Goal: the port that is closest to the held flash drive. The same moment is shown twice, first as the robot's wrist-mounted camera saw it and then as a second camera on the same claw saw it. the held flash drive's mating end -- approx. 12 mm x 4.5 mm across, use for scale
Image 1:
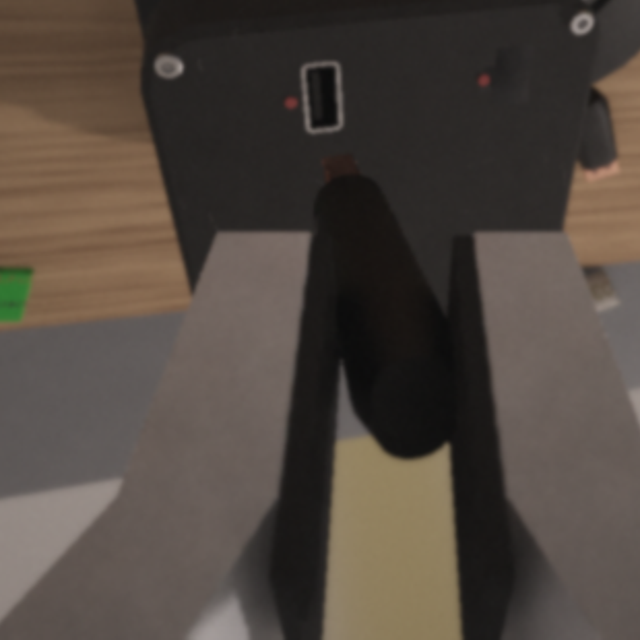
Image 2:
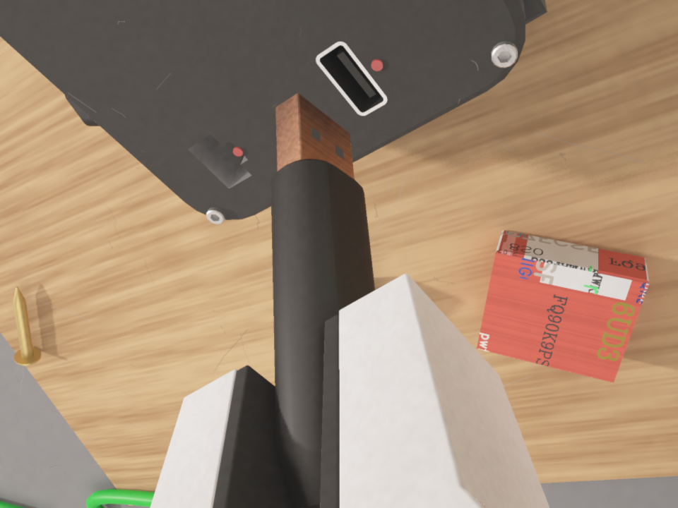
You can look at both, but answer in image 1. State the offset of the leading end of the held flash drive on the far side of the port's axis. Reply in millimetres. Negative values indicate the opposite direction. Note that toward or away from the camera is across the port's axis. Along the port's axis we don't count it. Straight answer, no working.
5

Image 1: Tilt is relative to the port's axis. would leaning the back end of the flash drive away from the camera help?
yes
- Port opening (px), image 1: (322, 98)
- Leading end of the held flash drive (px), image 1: (341, 191)
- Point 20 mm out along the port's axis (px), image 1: (340, 170)
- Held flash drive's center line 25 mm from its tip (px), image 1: (364, 262)
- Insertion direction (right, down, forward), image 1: [-0.21, -0.59, 0.78]
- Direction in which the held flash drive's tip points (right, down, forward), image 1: [-0.18, -0.28, 0.94]
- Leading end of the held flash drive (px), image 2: (313, 120)
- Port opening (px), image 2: (352, 80)
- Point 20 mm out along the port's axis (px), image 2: (333, 147)
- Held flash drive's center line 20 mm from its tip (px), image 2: (321, 235)
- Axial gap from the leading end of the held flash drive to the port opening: 19 mm
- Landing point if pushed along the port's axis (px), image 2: (334, 57)
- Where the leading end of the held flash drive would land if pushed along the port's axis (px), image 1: (324, 122)
